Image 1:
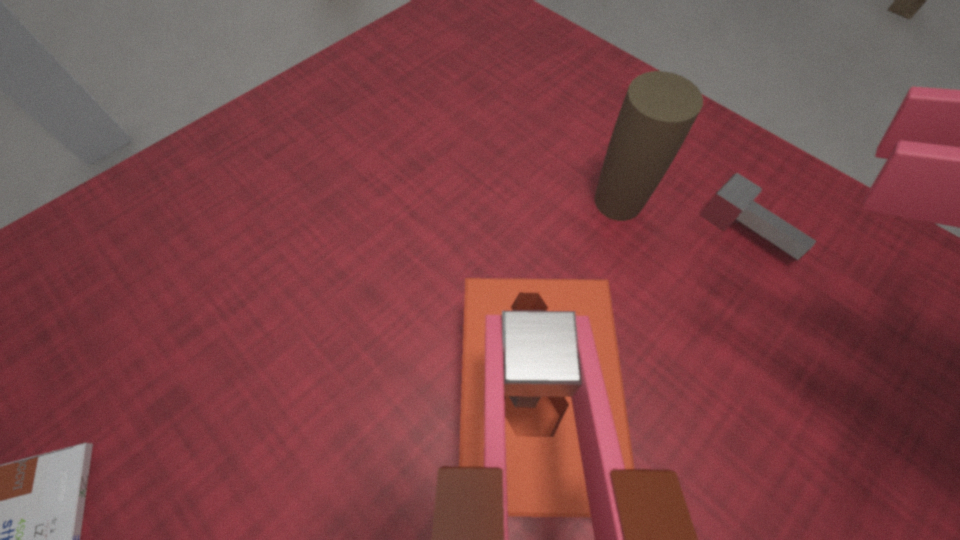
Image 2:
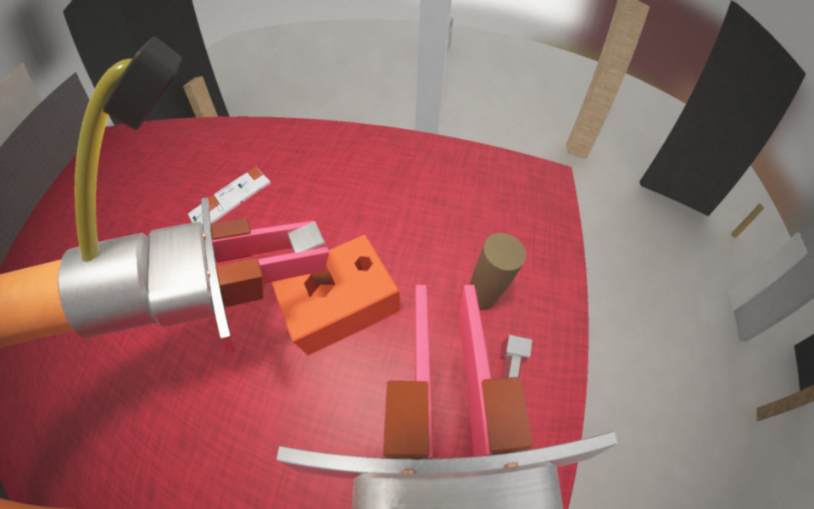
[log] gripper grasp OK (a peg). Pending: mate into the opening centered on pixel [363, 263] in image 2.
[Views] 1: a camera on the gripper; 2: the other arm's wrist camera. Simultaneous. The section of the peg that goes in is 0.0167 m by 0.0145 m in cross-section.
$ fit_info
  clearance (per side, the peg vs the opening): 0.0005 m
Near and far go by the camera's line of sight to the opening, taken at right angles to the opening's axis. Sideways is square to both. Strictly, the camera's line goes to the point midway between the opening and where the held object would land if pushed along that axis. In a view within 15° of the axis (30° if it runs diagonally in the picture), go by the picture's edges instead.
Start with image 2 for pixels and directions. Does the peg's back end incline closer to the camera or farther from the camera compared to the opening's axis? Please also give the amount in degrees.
0°
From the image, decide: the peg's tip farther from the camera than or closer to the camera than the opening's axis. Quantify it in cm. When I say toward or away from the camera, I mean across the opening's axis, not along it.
0.1 cm closer
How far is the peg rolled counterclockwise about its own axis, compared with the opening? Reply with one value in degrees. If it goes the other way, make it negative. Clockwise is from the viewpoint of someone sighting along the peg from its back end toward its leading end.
0
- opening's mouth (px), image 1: (529, 307)
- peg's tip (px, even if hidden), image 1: (524, 390)
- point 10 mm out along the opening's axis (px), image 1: (531, 298)
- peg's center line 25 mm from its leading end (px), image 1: (530, 374)
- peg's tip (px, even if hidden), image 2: (322, 277)
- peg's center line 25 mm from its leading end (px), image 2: (316, 262)
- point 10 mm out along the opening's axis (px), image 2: (362, 257)
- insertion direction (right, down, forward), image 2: [-0.02, 0.55, 0.84]
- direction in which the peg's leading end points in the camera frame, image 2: [-0.02, 0.55, 0.84]
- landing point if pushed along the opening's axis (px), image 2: (323, 278)
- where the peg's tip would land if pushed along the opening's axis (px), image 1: (524, 391)
